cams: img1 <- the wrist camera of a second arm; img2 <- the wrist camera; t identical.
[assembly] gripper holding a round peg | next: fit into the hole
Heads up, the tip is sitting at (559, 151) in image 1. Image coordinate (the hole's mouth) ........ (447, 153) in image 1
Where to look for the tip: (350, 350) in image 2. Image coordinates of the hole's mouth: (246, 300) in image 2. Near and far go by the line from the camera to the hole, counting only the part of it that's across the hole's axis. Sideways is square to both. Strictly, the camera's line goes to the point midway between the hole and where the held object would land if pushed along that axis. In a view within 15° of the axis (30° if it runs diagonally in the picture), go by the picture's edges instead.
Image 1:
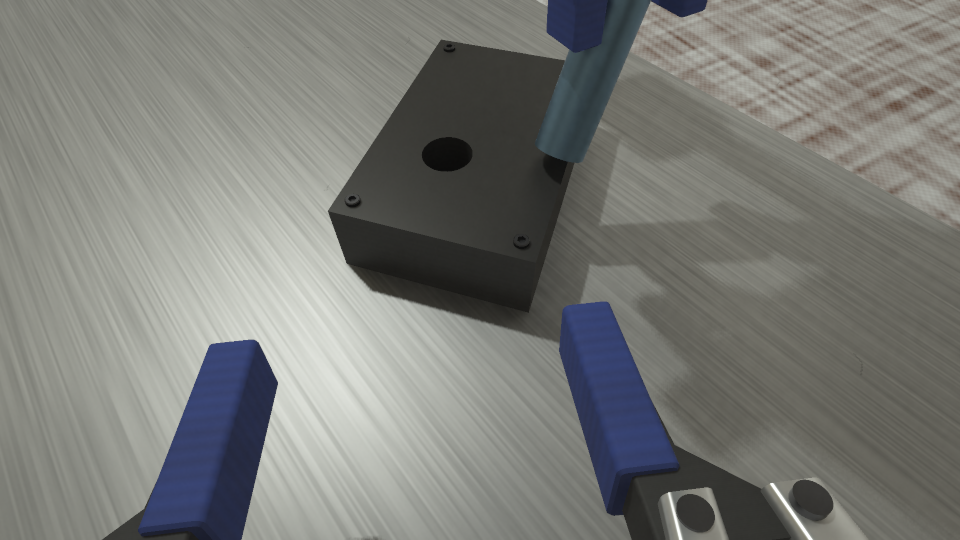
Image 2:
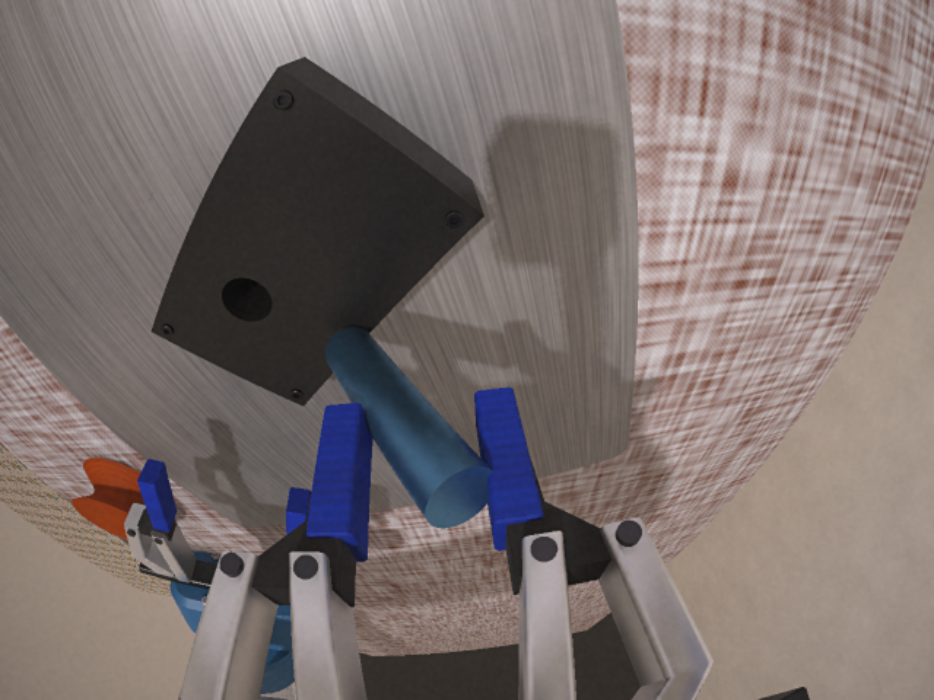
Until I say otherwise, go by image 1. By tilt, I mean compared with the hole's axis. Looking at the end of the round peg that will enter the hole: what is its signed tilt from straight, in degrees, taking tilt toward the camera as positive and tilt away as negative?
24.1°
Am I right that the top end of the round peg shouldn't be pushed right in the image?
Yes
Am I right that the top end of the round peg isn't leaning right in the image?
No
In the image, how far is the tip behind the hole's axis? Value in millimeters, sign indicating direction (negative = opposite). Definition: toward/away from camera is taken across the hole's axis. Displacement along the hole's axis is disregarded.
-2.9
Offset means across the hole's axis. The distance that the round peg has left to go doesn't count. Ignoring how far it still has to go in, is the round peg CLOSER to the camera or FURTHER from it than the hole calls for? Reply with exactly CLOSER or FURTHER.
CLOSER
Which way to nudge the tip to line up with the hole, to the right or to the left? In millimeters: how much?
Left, 34.6 mm
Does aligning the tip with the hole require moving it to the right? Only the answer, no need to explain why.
No
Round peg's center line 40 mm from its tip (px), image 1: (614, 11)
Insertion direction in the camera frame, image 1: [0.01, 0.59, 0.81]
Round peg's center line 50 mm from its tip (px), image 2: (424, 451)
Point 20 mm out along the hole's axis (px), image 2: (226, 347)
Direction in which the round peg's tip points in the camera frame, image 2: [-0.52, -0.42, 0.74]
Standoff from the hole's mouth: 4.8 mm
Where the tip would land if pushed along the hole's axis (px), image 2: (351, 339)
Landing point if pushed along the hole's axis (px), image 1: (557, 163)
